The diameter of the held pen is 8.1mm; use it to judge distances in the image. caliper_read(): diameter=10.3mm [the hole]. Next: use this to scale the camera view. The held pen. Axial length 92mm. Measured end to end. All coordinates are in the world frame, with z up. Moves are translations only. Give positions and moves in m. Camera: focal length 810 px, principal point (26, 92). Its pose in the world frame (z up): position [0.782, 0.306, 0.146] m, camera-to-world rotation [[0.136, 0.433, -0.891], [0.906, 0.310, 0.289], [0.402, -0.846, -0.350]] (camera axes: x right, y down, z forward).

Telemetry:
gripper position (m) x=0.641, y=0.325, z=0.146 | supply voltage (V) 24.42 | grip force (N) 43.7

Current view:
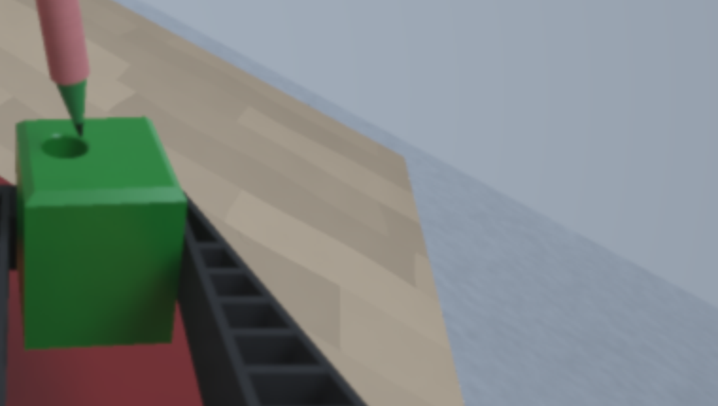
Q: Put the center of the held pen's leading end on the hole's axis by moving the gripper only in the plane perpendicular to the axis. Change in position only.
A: x=-0.007, y=-0.002, z=-0.001
